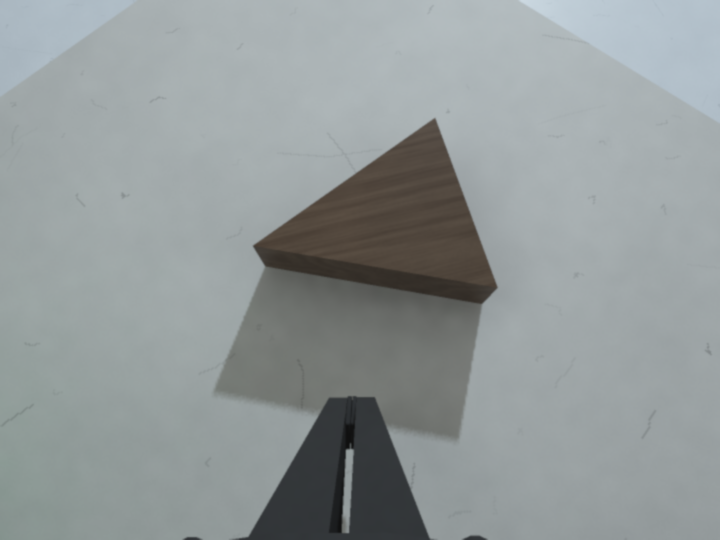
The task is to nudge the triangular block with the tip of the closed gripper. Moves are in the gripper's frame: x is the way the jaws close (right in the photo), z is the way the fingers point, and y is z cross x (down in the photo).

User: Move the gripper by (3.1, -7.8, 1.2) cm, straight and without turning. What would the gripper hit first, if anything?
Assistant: Nothing

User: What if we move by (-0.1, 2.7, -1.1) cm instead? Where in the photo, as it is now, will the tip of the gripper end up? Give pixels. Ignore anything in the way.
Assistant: (348, 507)

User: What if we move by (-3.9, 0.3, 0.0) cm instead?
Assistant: (233, 415)
